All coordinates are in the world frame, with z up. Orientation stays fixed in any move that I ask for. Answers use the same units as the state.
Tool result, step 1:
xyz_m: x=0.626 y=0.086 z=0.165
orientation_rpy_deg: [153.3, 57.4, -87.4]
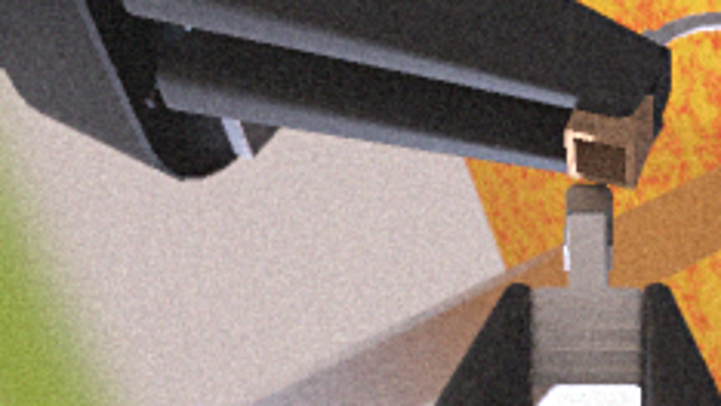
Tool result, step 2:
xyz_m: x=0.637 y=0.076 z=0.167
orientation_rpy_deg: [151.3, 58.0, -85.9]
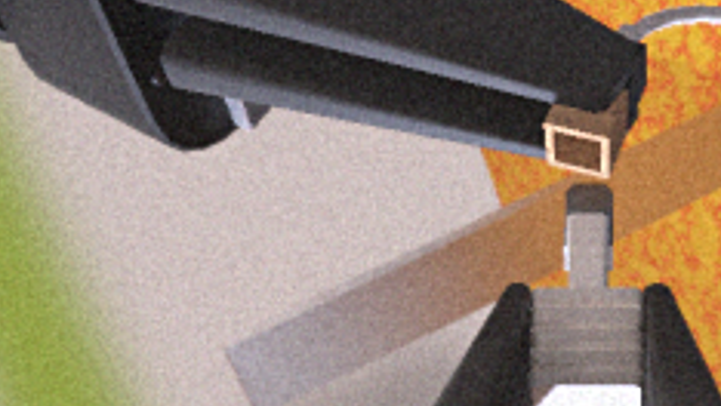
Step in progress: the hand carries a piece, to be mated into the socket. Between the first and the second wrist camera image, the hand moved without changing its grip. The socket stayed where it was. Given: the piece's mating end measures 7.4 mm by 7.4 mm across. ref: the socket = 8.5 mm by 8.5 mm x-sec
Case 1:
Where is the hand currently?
x=0.637 y=0.076 z=0.167
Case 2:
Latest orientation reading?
[151.3, 58.0, -85.9]
